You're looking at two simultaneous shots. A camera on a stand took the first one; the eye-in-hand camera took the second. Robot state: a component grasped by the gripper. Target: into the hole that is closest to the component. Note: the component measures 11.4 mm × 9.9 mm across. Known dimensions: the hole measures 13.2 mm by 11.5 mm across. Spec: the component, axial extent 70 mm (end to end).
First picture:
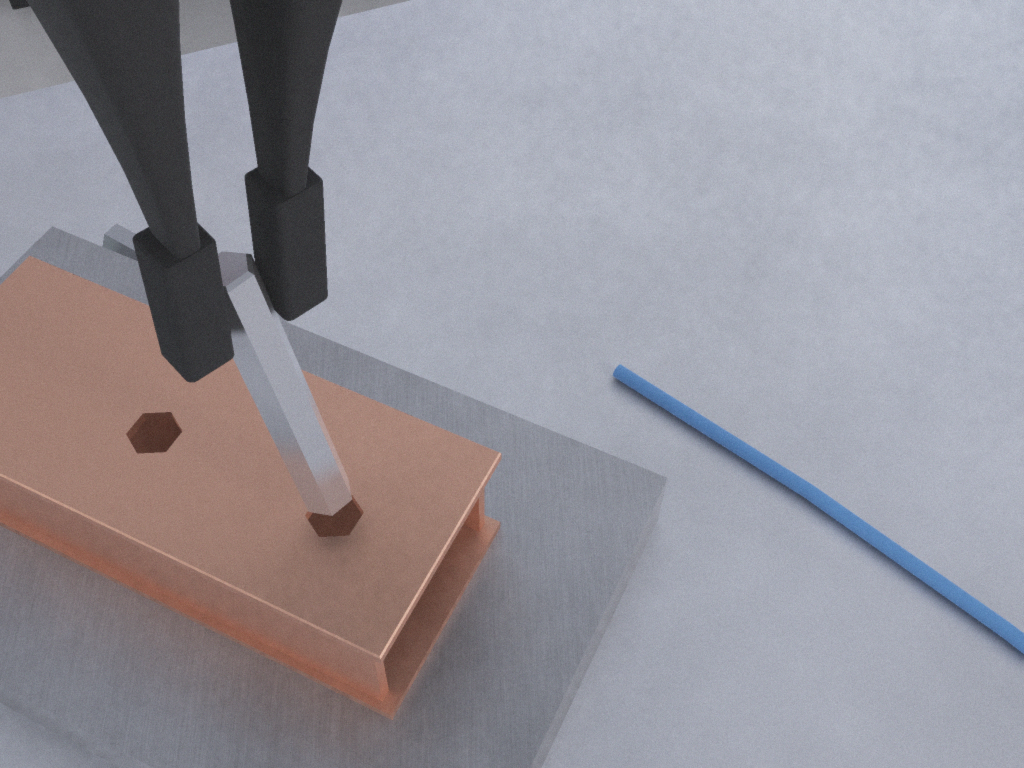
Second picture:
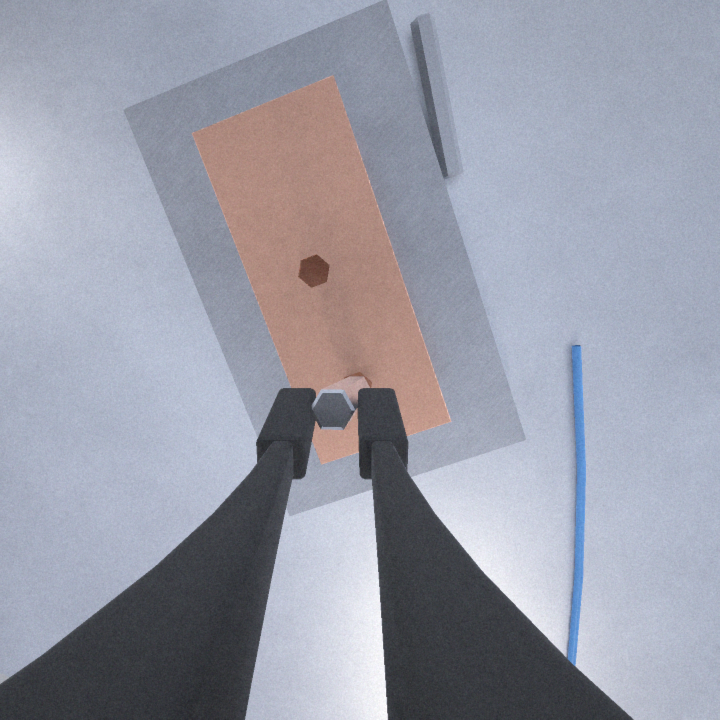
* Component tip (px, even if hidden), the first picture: [329, 497]
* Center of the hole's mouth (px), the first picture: [334, 513]
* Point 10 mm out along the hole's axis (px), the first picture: [329, 491]
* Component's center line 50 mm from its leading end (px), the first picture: [260, 346]
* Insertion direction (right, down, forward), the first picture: [-0.02, 0.59, 0.81]
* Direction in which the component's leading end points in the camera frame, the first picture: [0.14, 0.65, 0.75]
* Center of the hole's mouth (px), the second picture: [356, 387]
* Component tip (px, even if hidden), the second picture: [356, 389]
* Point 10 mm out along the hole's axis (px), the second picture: [356, 393]
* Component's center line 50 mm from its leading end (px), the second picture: [341, 401]
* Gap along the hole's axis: 6.0 mm
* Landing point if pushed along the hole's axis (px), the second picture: [357, 385]
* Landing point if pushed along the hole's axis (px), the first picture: [332, 511]
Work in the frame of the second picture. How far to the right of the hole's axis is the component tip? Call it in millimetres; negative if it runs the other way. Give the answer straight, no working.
0.1
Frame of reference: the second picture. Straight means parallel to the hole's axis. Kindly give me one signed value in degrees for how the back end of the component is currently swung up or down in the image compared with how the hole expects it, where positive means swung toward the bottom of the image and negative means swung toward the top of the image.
-10°
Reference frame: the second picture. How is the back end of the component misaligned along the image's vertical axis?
Tilted up
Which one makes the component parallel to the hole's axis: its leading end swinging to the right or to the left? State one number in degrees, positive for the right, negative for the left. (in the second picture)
-4
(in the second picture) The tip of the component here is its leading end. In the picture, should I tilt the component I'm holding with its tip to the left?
Yes
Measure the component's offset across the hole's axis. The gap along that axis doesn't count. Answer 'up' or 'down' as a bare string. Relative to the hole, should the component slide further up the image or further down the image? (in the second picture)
down
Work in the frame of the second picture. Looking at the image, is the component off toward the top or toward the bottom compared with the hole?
It's off toward the top of the image.
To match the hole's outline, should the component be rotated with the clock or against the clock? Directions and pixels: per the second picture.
against
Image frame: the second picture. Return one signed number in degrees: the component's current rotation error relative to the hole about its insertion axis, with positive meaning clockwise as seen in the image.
20
